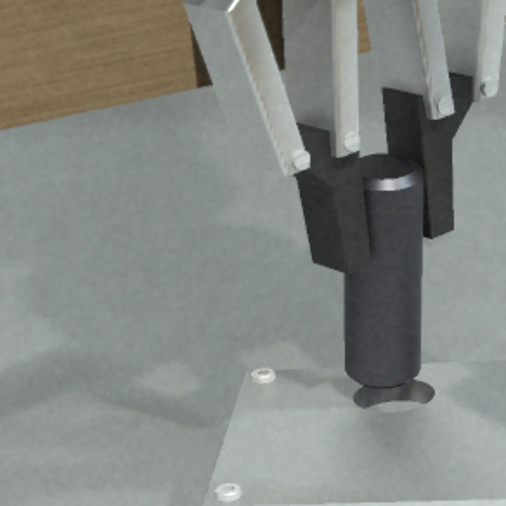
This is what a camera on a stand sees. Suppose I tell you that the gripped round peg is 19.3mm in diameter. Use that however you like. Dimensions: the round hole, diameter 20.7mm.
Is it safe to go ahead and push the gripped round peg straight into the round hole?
No. Swing the gripped round peg's tail end 4.4° left and 6.9° to the far side, pivoting on its tip. Shift the gripped round peg 2 mm right and 3 mm to the near side. Then push it straight in.
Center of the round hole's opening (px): [393, 395]
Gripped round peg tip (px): [382, 373]
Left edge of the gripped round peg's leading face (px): [352, 374]
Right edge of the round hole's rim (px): [434, 391]
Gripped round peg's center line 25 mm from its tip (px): [382, 287]
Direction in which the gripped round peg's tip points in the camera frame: [0.09, 0.86, 0.51]
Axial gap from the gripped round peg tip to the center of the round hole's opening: 5 mm
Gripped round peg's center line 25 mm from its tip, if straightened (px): [374, 283]
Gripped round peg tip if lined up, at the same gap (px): [392, 377]
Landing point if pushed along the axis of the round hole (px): [384, 391]
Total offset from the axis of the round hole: 4 mm
